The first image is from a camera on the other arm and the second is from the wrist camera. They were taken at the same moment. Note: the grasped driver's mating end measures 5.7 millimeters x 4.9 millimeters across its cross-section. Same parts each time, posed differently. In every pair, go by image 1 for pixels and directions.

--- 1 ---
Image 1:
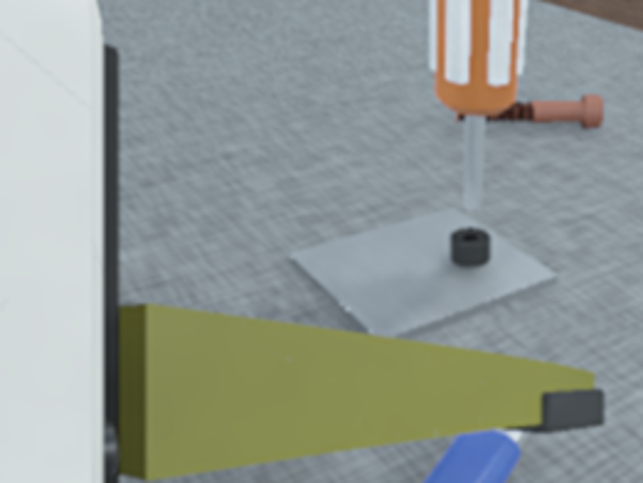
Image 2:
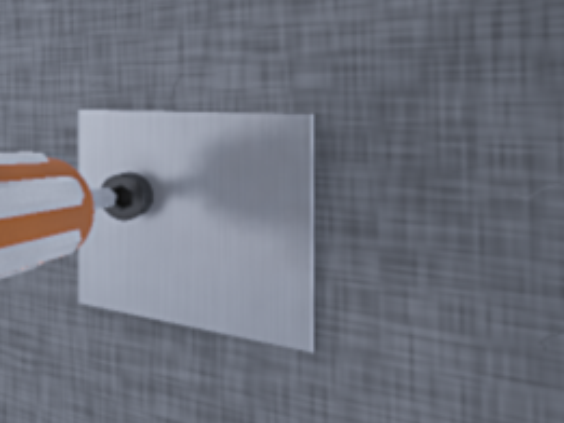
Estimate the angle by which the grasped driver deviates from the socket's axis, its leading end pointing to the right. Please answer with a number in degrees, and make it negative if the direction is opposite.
-2
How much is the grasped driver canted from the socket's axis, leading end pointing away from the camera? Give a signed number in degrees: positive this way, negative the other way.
3
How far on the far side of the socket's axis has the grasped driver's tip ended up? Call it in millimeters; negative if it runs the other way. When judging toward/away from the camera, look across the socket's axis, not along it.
-1.1
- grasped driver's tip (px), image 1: (472, 207)

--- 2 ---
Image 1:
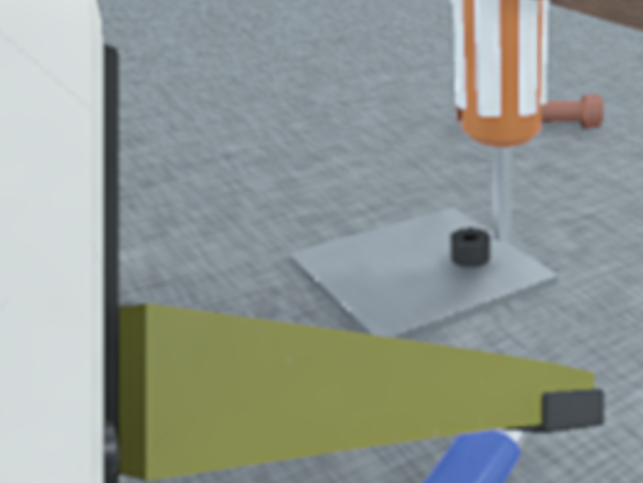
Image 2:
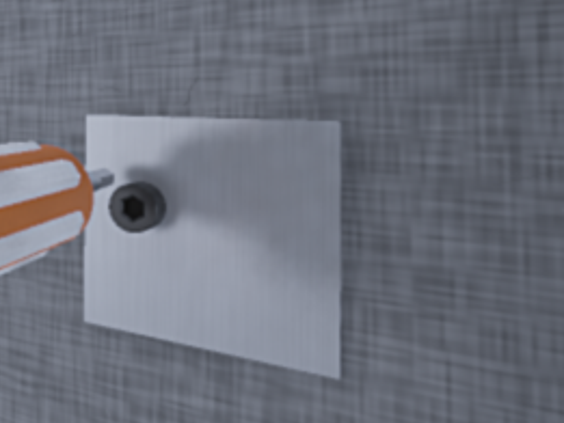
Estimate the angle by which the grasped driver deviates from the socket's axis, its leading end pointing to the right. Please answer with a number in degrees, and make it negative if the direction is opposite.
1
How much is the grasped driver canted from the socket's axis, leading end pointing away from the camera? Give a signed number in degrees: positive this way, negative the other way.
-2
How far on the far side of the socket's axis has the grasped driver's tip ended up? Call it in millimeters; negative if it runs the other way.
-2.1
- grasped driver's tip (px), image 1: (502, 238)

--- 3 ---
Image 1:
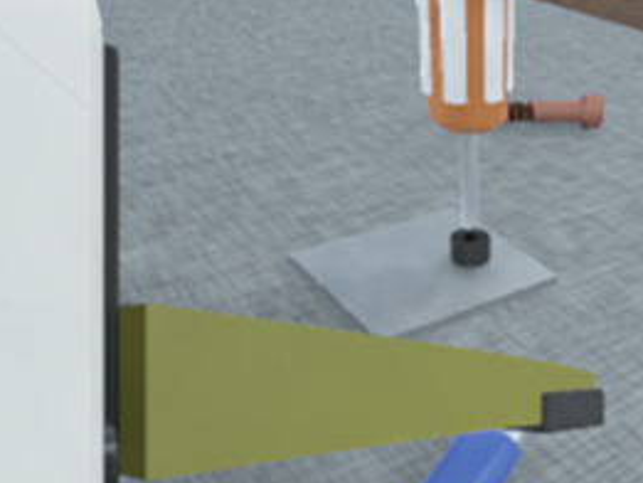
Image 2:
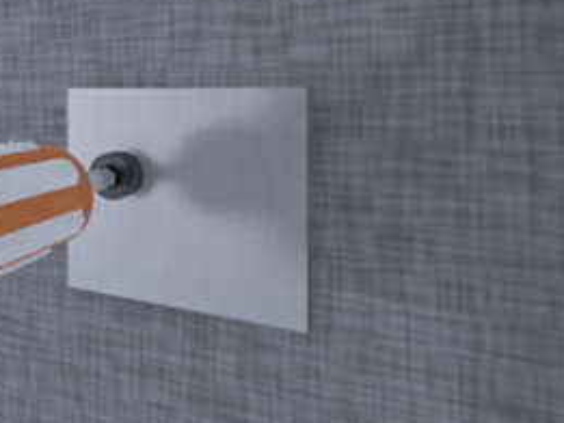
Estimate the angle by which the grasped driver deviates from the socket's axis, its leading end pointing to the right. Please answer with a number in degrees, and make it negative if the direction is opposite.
0
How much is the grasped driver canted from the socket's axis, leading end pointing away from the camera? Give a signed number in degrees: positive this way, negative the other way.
0
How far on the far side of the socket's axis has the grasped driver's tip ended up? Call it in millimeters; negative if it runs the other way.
0.0
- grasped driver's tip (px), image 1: (470, 226)
